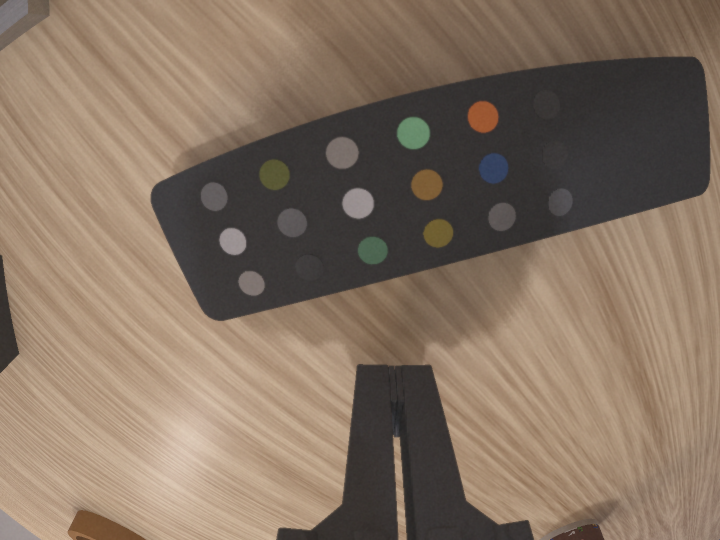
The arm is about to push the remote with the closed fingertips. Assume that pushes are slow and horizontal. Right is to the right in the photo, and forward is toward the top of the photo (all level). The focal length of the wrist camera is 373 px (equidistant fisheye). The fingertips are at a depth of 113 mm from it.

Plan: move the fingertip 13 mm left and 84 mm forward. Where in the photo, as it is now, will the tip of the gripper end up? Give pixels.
(346, 90)

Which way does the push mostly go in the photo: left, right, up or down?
up

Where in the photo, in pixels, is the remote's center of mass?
(468, 165)

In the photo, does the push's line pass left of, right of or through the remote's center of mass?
Left of it

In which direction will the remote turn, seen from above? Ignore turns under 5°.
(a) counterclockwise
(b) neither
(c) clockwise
c
